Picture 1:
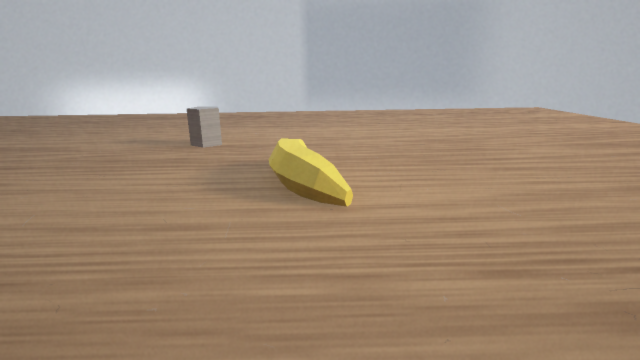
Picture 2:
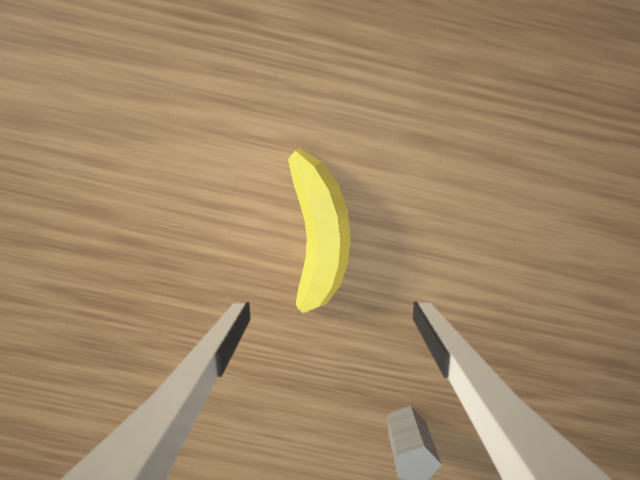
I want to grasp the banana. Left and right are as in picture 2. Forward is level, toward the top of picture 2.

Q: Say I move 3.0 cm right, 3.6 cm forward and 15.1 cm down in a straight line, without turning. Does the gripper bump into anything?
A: Yes
